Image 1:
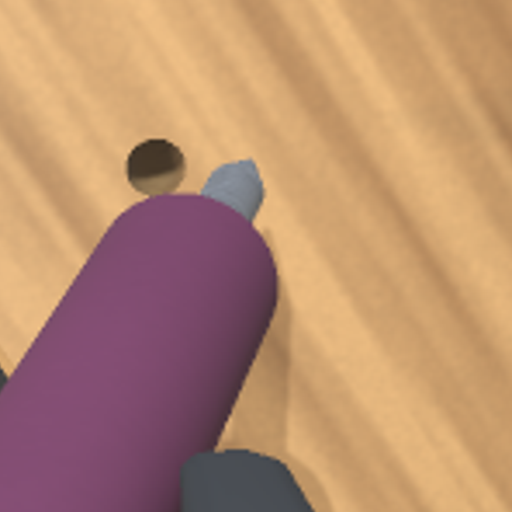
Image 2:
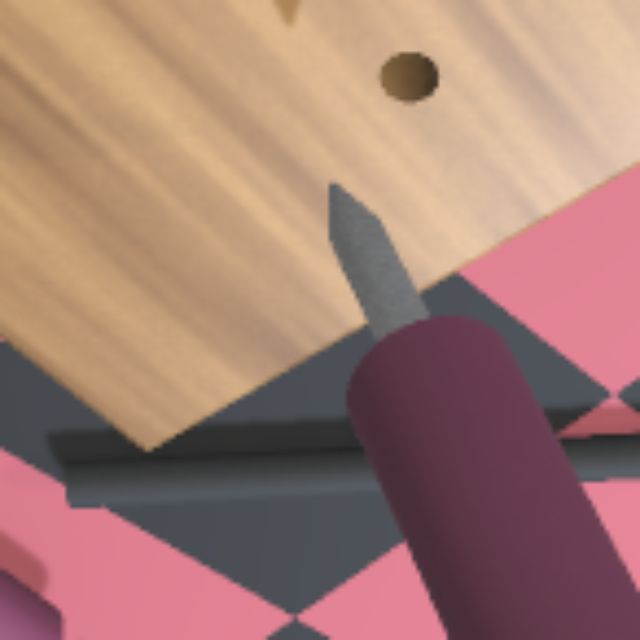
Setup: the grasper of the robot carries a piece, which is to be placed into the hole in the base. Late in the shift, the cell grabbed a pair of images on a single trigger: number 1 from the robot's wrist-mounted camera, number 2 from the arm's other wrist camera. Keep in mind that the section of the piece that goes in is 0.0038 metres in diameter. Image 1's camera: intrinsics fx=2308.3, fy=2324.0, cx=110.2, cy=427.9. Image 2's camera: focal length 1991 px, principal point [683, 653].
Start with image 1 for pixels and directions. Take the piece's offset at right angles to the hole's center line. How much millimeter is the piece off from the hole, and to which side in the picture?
6.3 mm to the right
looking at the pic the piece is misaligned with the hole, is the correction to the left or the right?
to the left
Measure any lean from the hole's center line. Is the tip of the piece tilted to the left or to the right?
The tip is tilted to the right.
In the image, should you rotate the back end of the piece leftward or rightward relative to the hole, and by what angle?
Rightward, 15°
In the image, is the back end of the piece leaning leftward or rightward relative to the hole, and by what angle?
Leftward, 15°
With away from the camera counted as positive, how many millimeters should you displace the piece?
1.5 mm
